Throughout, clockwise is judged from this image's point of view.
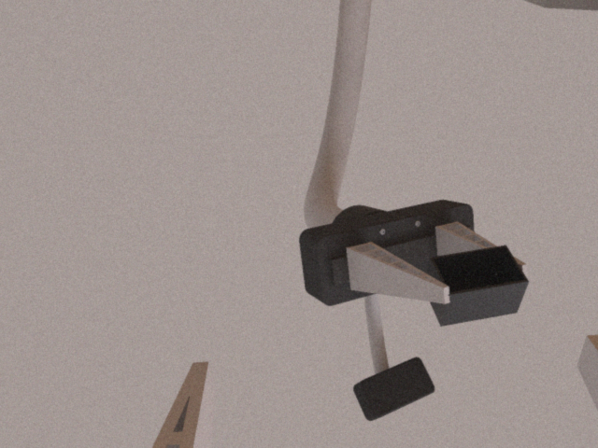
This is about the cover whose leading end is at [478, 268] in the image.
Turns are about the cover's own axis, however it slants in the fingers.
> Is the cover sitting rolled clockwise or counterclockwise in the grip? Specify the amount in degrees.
13° clockwise
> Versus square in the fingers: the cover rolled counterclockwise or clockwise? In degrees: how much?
13° clockwise
